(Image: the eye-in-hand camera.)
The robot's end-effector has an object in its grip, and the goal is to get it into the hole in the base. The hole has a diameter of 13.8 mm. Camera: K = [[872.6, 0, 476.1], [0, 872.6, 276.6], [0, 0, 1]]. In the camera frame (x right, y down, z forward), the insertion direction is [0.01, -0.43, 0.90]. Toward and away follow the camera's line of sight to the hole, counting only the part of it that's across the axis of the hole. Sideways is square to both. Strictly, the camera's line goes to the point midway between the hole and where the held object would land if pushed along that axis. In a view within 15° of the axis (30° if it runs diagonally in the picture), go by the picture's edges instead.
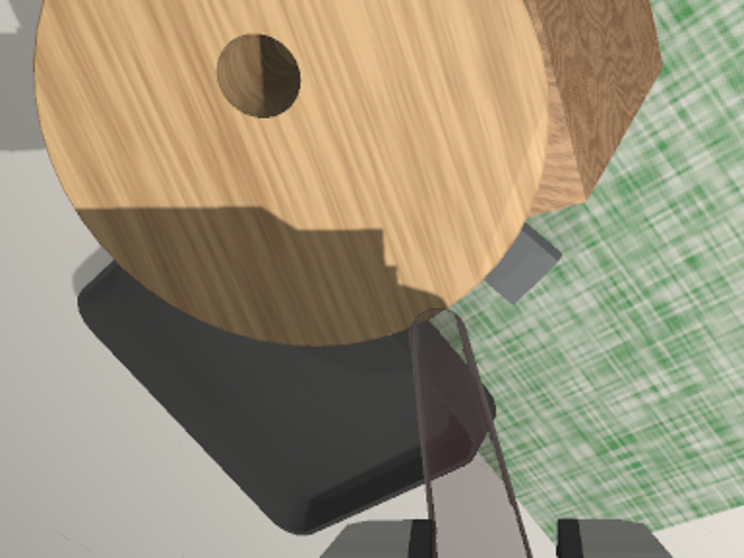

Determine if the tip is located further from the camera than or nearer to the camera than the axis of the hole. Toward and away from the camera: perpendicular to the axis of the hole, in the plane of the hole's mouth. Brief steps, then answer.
Tip at [437, 333], hole at [258, 76]
Gap along the axis ≈ 7.1 mm
Pushed straight in, it lands at [439, 314]
Its miss has a component of 151.9 px further from the camera
Scale that way ≈ 5.34 px/mm
Offset = 151.9 / 5.34 = 28.4 mm
Final answer: further
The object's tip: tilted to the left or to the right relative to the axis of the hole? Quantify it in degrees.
3° left
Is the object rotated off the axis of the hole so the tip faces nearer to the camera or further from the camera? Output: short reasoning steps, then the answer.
Tip at [437, 333]
50 mm back along its center line: [465, 474]
If it were straight, that would be at [415, 527]
The difference has a component of 62.5 px nearer to the camera
At about 6.63 px/mm, that's 62.5 / 6.63 = 9.4 mm
Its tail end leans asin(9.4 / 50) = 11° that way, so its tip points further from the camera
Final answer: further
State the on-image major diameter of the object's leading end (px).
52
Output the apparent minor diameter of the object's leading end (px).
48
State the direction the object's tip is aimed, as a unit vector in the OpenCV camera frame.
[-0.11, -0.28, 0.95]
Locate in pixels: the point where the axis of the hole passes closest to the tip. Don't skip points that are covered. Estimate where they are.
[247, 86]
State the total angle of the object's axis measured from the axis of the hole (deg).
11
